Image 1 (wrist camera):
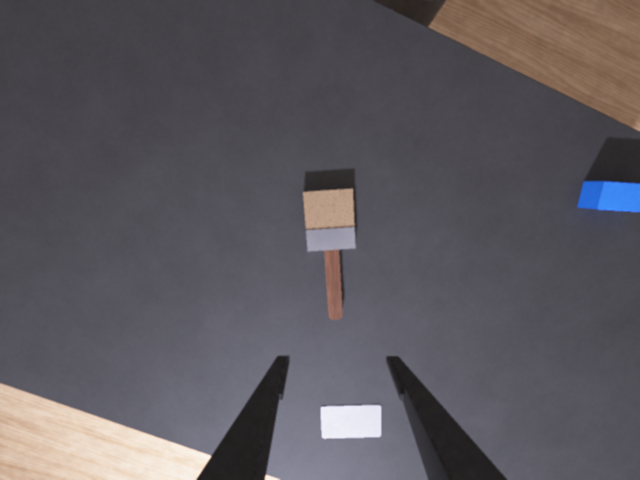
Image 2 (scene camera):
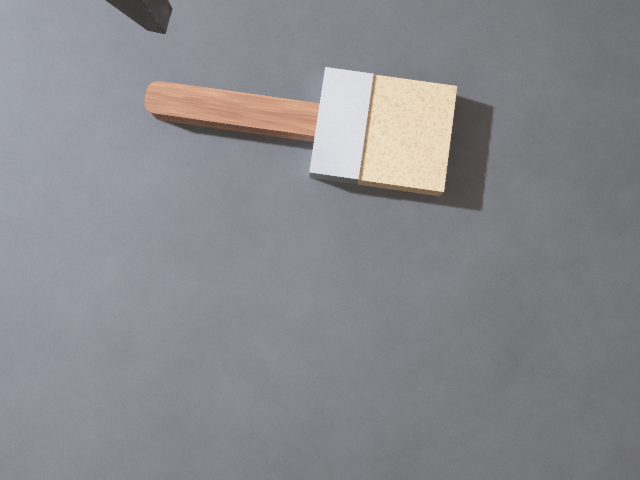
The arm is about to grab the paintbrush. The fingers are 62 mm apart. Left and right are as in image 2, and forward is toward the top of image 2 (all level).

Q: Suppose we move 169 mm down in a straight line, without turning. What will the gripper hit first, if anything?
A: Nothing
